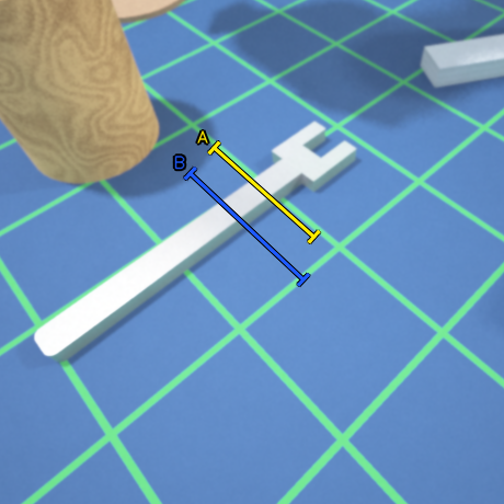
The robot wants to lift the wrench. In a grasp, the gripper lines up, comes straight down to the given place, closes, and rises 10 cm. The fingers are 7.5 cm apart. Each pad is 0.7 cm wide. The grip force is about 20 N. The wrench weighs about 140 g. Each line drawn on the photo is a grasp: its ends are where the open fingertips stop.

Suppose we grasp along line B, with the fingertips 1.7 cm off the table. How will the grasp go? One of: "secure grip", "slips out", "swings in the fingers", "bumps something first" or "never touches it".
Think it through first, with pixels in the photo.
Open fingertips: [190, 173] and [303, 279]
Way in: clear.
Between the pads: nothing. They close 0.9 cm short of it.
Answer: never touches it
